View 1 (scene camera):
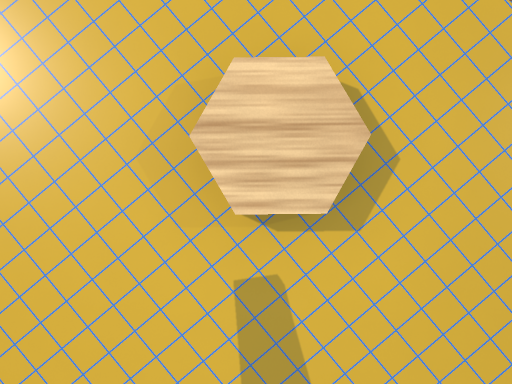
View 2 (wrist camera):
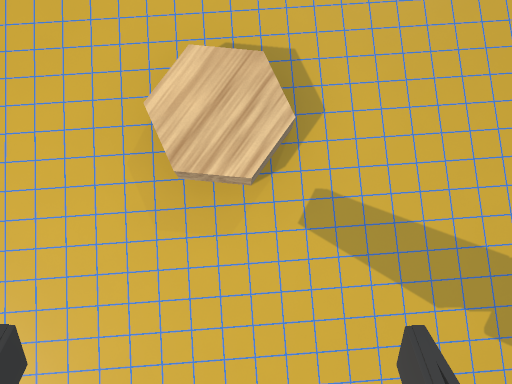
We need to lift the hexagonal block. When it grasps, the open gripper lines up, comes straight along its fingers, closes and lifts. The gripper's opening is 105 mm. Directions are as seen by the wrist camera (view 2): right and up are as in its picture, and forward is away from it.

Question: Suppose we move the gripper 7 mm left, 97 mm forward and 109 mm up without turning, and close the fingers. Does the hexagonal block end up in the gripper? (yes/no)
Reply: no

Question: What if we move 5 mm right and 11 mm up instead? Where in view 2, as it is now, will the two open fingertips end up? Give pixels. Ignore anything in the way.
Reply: (39, 306) and (416, 307)

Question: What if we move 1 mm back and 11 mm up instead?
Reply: (20, 304) and (401, 305)

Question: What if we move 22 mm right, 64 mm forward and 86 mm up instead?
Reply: (148, 83) and (408, 85)

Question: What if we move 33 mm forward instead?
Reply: (66, 315) and (373, 316)

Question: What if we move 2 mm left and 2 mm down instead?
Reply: (13, 352) and (391, 353)
